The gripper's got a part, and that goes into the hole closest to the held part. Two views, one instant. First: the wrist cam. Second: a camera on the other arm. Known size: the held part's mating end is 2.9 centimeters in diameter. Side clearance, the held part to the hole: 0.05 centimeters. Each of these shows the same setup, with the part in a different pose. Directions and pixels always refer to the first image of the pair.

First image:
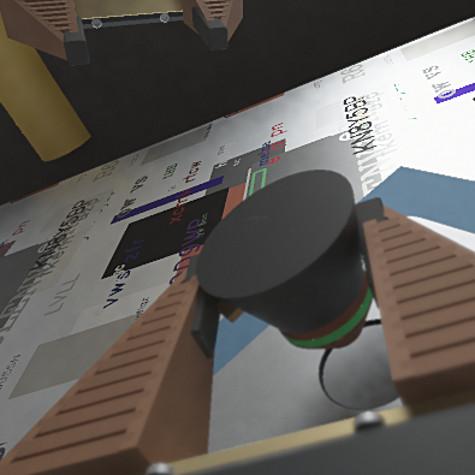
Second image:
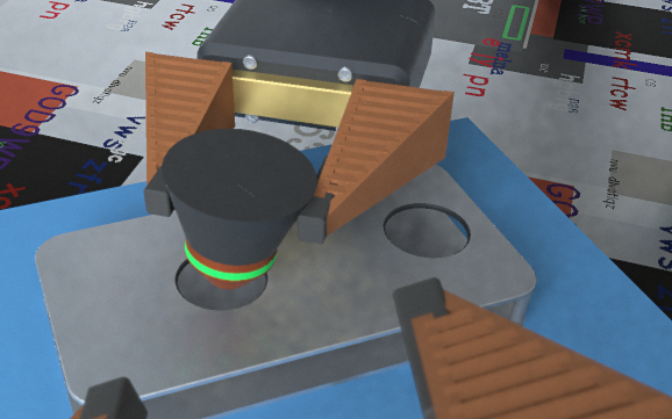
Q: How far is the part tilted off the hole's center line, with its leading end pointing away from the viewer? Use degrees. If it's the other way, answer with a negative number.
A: 0
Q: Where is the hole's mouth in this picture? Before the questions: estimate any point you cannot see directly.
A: (369, 360)

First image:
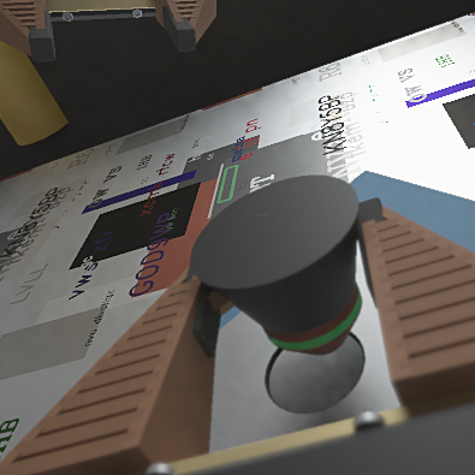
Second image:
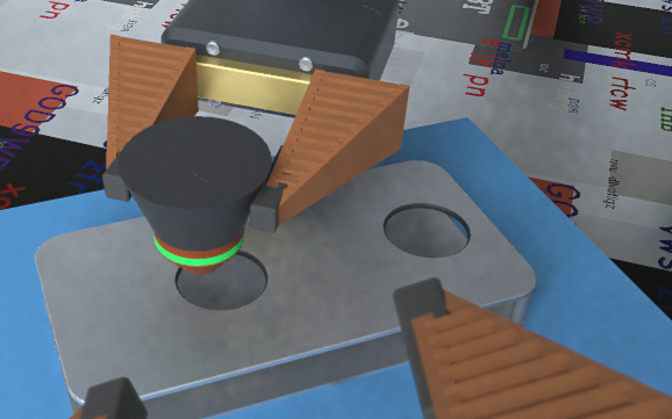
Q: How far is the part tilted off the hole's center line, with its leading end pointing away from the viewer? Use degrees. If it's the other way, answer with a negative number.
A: -2
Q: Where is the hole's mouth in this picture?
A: (313, 365)
